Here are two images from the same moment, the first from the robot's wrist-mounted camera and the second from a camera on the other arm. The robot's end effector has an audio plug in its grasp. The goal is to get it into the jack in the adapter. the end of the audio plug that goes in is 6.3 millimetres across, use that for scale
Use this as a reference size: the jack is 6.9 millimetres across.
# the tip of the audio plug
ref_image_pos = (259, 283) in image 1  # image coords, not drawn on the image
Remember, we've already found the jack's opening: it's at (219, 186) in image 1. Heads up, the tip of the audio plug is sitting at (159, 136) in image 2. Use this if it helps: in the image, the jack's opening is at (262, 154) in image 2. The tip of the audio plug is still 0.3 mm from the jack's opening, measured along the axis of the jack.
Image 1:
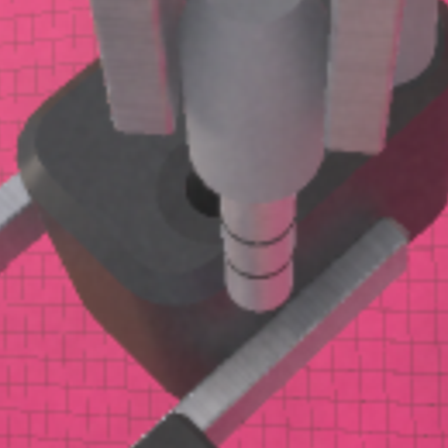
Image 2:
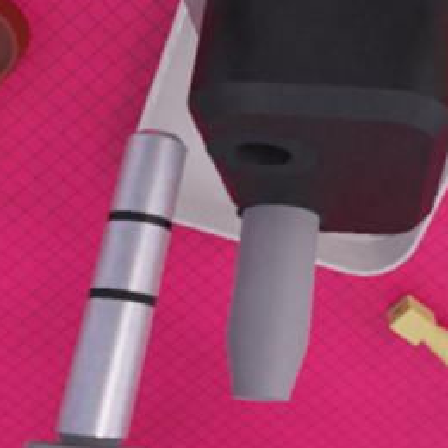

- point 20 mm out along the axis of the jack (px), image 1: (198, 90)
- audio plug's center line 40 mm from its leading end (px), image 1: (255, 80)
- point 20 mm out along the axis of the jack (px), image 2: (237, 339)
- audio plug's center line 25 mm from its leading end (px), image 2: (102, 386)
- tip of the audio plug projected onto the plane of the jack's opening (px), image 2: (160, 134)
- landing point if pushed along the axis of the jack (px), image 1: (259, 284)
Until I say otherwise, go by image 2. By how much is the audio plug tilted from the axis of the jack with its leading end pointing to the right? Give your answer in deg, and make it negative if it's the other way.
2
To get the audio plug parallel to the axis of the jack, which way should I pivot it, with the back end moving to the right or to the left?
right
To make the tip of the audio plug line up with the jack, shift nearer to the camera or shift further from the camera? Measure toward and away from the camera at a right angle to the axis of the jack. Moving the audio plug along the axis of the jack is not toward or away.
further
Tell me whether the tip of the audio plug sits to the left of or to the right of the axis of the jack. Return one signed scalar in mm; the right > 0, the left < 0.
-11
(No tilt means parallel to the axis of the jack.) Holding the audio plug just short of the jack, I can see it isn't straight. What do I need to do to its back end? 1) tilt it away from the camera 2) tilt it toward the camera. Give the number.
2
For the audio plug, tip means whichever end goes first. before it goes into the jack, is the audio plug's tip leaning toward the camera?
yes
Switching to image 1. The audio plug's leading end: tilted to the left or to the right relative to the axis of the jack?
left
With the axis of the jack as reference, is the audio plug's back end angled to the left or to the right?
right
